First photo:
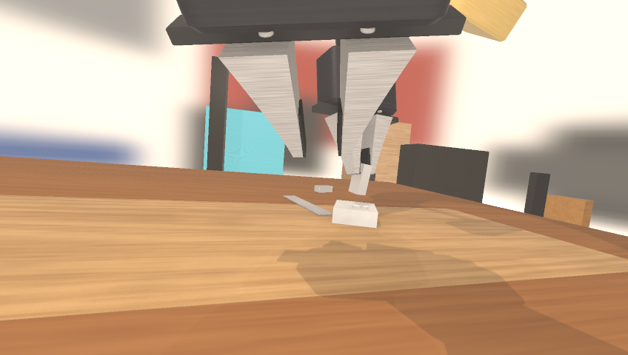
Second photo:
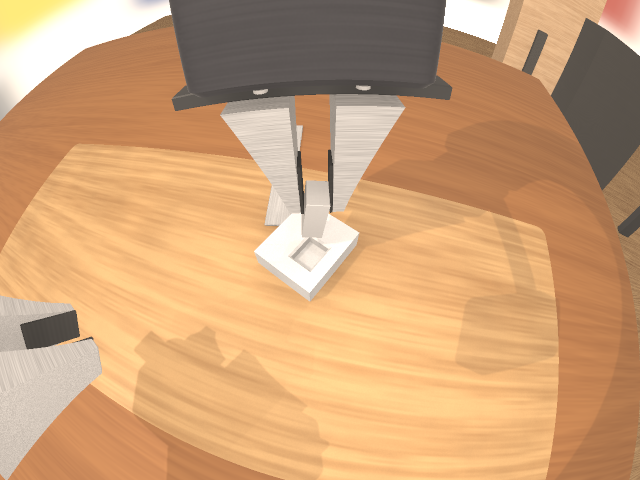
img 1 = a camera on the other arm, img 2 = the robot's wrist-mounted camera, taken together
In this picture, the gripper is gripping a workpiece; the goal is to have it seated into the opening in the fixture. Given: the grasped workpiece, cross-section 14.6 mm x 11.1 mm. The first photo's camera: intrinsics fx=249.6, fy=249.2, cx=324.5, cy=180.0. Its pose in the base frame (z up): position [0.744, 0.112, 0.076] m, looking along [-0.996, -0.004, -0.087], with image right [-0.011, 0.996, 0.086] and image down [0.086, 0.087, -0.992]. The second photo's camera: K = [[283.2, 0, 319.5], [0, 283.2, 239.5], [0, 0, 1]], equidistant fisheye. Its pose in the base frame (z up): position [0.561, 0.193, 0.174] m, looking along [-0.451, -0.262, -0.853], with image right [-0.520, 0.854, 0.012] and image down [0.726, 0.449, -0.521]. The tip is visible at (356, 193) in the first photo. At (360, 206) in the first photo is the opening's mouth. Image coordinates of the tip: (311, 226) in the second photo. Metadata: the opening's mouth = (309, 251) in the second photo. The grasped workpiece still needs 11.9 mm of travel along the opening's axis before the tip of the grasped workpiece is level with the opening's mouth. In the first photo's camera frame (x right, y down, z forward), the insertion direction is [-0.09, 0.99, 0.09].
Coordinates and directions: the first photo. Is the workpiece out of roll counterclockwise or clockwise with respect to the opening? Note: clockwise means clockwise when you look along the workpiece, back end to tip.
Counterclockwise
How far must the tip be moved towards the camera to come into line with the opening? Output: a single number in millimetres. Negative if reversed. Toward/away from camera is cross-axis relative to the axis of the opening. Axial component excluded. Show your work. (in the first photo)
The first photo: tip at (356, 193), opening at (360, 206)
The second photo: tip at (311, 226), opening at (309, 251)
Let g be the gap along the axis, d the offset away from the first photo's camera, and s the offset to the right in the first photo
s ≈ -5.4 mm
In the first photo it looks 13.2 mm out along the axis: 0.98 g + 0.18 d = 13.2
In the second photo it looks 1.4 mm across the axis (right is positive): 0.67 d + 0.74 s = 1.4
Solving: g = 12.0 mm, d = 8.1 mm
Final answer: 8.1
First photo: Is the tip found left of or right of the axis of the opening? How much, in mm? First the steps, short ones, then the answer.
Tip at (356, 193), opening at (360, 206)
Gap along the axis ≈ 11.9 mm
Pushed straight in, it lands at (355, 204)
Its miss has a component of 5.3 px left
Scale that way ≈ 0.99 px/mm
Offset = 5.3 / 0.99 = 5.4 mm
Final answer: 5.4 mm left
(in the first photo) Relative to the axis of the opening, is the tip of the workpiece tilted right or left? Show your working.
Tip at (356, 193)
30 mm back along its center line: (363, 165)
If it were straight, that would be at (359, 164)
The difference has a component of 3.8 px right
At about 0.98 px/mm, that's 3.8 / 0.98 = 3.9 mm
Its back end leans asin(3.9 / 30) = 7° that way, so its tip points left
Final answer: Left
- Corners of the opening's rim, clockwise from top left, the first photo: (353, 204), (367, 205), (368, 209), (353, 207)
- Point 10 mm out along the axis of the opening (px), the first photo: (361, 197)
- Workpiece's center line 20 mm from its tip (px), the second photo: (315, 206)
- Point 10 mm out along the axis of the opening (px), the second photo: (309, 242)
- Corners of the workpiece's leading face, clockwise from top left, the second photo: (301, 214), (320, 215), (321, 238), (301, 237)
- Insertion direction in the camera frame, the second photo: [-0.01, 0.52, 0.85]
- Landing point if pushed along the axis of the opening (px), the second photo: (311, 237)
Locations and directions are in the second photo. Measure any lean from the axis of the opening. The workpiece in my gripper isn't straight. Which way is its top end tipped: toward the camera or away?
Toward the camera.
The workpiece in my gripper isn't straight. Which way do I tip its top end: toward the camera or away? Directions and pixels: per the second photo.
Away from the camera.
